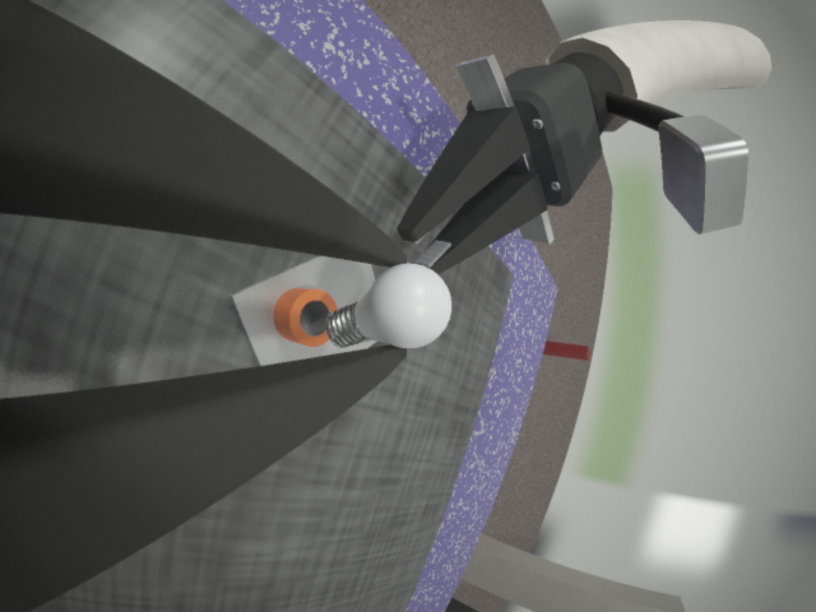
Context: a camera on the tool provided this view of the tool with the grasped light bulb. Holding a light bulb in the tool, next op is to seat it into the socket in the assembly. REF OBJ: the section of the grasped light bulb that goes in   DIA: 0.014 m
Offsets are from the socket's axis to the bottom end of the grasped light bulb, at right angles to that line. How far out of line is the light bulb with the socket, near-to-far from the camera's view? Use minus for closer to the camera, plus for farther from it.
-2 mm

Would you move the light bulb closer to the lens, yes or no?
No

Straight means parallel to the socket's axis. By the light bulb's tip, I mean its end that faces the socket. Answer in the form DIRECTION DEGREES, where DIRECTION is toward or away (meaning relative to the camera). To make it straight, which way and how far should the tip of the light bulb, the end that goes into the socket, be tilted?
away 9.1

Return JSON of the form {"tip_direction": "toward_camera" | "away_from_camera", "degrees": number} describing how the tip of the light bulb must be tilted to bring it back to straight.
{"tip_direction": "away_from_camera", "degrees": 9.1}

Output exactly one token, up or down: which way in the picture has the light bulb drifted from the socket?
down

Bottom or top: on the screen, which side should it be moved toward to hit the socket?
top

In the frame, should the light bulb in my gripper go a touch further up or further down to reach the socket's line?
up

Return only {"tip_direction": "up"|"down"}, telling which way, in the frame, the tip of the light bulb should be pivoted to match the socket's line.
{"tip_direction": "up"}
